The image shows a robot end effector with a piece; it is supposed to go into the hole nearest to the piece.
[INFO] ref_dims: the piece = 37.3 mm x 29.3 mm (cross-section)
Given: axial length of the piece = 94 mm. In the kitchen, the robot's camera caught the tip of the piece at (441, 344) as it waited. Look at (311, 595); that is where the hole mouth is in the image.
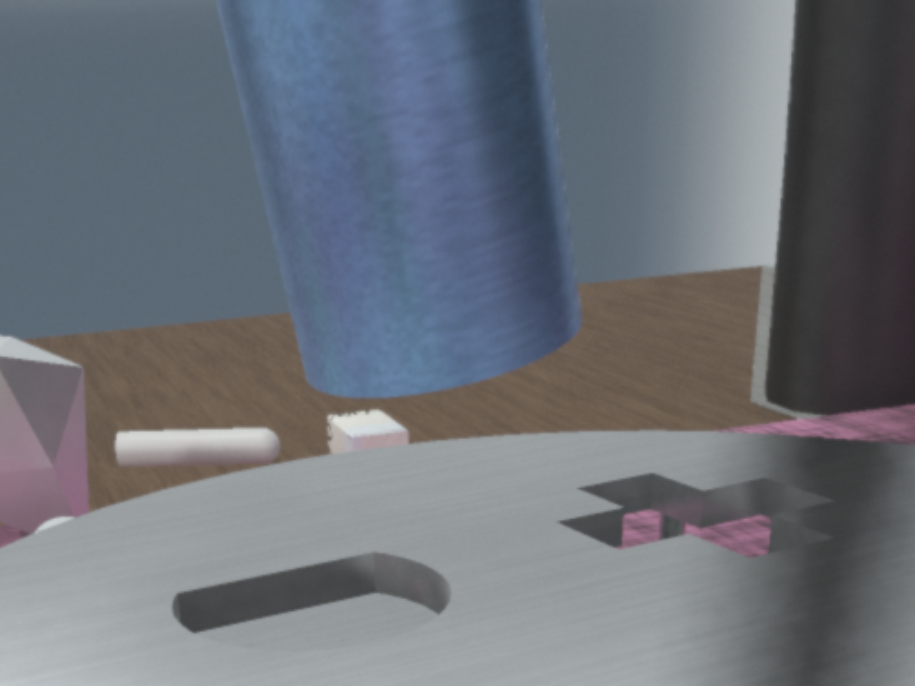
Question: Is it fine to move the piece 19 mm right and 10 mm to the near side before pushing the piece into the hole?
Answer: Not yet. That move goes the wrong way. Swing the piece's upper end 9.8° right and 5.3° to the far side, pivoting on its tip. Shift the piece 19 mm left and 10 mm to the near side. Then slide it straight in.
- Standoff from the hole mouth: 31 mm
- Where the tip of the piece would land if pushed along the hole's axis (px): (444, 566)
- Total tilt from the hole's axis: 11.2°
